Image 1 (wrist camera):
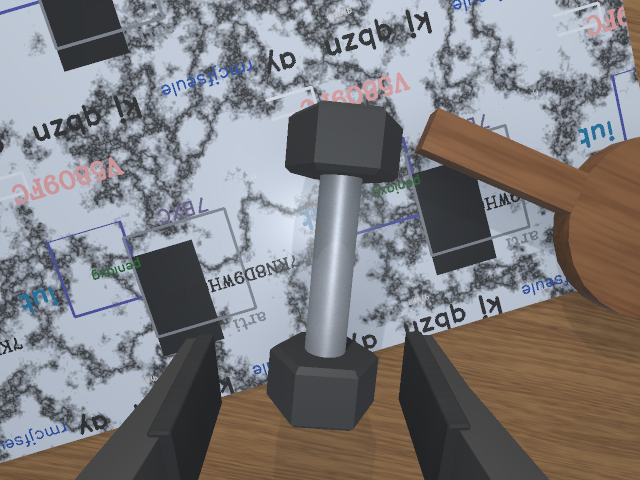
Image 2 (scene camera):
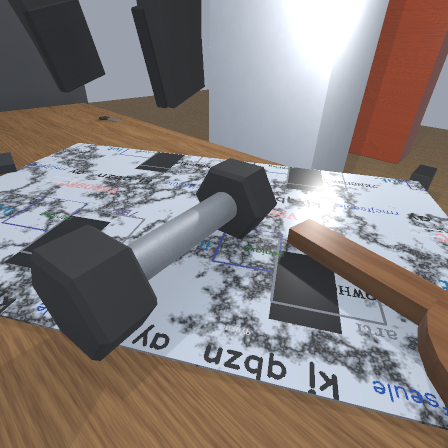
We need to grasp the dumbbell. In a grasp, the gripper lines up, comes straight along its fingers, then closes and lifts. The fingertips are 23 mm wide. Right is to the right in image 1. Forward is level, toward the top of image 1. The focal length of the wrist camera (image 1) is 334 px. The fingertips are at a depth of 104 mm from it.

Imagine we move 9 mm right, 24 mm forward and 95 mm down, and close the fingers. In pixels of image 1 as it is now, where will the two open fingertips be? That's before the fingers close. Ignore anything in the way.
(276, 253) and (373, 252)

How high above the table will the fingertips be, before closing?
23 mm

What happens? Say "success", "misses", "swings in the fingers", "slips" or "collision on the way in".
success

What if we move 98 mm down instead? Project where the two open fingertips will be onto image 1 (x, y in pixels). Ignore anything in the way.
(262, 293) and (357, 292)

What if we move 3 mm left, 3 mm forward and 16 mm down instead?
(221, 340) and (380, 338)
